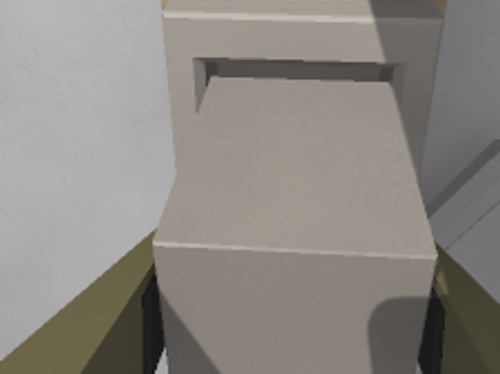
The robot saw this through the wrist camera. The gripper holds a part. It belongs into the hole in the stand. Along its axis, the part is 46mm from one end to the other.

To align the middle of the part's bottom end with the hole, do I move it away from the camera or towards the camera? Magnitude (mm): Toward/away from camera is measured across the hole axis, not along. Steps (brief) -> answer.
Leading end at [296, 152], hole at [295, 149]
Gap along the axis ≈ 4.2 mm
Pushed straight in, it lands at [297, 141]
Its miss has a component of 8.1 px towards the camera
Scale that way ≈ 3.86 px/mm
Offset = 8.1 / 3.86 = 2.1 mm
=> 2.1 mm away
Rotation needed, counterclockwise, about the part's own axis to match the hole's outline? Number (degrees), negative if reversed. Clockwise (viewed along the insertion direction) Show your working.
Across its leading end, its midline runs from [214, 149] to [380, 155]
Matched to the hole, that would run from [214, 149] to [380, 155]
So it's rolled about 0°
=> 0
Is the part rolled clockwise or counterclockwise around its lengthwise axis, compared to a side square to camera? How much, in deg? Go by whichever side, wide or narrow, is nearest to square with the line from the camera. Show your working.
Across its leading end, its midline runs from [214, 149] to [380, 155]
Square to the camera, that would run from [214, 148] to [380, 155]
So it's rolled about 0°
=> 0 degrees
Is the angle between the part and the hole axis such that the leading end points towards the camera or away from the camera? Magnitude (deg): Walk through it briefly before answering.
If it were straight, the part would be seen about 34° from end-on
It's seen about 35° from end-on
Its tail end leans 35 - 34 = 1° away from the camera, so its leading end points towards the camera
=> 1 degree towards
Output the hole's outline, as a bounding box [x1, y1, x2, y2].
[203, 66, 395, 222]
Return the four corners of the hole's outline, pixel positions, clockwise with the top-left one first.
[203, 66], [395, 72], [377, 222], [211, 214]
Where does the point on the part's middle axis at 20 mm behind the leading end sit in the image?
[294, 217]
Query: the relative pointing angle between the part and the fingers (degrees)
18
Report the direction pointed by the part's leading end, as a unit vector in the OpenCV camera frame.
[0.06, -0.45, 0.89]
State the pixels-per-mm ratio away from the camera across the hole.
3.8
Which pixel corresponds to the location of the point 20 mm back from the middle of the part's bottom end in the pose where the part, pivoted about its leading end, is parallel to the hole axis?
[294, 217]
